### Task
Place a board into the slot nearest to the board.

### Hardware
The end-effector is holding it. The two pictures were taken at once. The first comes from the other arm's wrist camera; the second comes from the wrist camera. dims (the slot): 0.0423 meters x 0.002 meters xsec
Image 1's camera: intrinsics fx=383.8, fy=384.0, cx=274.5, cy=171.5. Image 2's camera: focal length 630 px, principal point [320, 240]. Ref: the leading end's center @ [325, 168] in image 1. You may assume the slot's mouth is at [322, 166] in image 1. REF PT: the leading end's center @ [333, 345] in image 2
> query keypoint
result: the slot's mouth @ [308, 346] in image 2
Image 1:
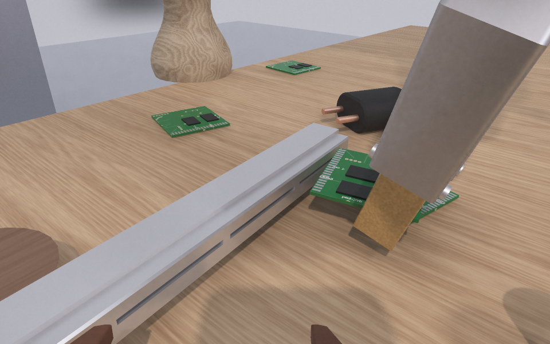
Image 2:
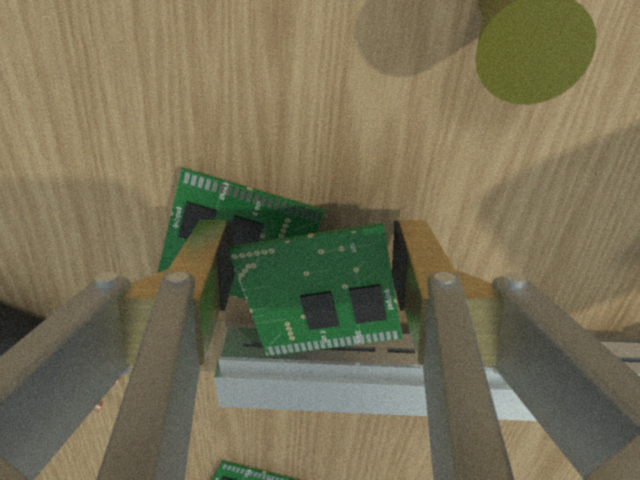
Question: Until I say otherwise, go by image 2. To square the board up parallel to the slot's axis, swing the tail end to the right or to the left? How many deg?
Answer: right, 11 degrees

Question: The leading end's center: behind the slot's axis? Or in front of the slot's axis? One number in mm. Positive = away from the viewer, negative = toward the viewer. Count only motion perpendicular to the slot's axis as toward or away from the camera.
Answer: -4.3

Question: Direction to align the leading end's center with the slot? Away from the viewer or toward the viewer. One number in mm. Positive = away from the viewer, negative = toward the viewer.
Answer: 4.3

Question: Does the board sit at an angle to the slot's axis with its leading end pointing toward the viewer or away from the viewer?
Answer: toward

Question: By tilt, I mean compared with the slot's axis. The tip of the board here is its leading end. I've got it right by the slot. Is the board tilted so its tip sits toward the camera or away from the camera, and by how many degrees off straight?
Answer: Tip toward the camera, 2°

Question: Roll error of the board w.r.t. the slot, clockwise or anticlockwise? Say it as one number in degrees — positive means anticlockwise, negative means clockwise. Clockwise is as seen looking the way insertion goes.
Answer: 3

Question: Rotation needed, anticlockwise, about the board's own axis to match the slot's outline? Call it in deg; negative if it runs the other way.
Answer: -3
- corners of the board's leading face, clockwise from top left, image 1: [338, 147], [338, 150], [309, 194], [309, 190]
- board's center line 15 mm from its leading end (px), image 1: [358, 176]
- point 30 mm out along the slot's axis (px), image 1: [382, 185]
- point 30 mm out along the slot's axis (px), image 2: [307, 278]
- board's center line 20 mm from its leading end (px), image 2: [321, 299]
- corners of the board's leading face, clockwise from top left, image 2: [268, 352], [401, 335], [402, 339], [267, 356]
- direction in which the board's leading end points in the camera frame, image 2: [0.19, 0.77, 0.61]
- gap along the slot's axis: 5.6 mm
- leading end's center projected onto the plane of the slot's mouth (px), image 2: [333, 357]
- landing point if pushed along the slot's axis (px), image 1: [314, 165]

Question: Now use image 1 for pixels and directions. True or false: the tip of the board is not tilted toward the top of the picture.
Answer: True

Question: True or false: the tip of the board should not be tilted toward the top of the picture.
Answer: False
